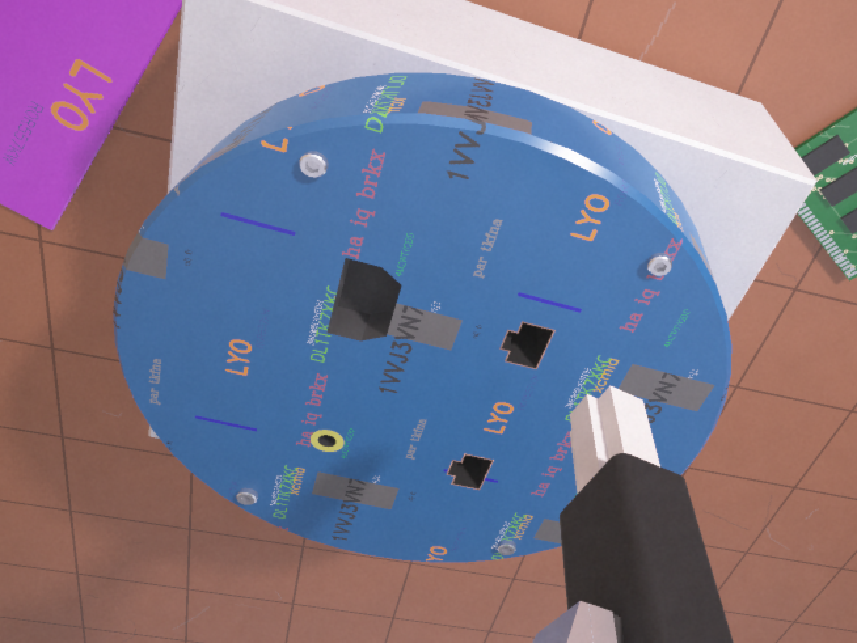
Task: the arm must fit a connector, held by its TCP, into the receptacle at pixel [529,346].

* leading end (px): [605, 415]
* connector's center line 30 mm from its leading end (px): [641, 604]
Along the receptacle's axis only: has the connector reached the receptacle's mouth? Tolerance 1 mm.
no
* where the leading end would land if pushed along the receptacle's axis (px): [593, 280]
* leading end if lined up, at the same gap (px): [524, 487]
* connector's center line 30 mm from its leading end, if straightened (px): [624, 612]
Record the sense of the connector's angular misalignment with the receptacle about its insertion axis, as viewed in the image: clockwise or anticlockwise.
clockwise
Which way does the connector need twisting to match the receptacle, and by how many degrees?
Counterclockwise, 14°
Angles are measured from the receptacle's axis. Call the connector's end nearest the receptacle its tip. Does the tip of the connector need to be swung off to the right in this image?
Yes.
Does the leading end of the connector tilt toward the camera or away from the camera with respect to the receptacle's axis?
away
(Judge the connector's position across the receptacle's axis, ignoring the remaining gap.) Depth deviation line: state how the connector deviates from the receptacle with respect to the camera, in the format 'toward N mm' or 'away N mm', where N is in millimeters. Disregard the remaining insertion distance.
toward 18.1 mm
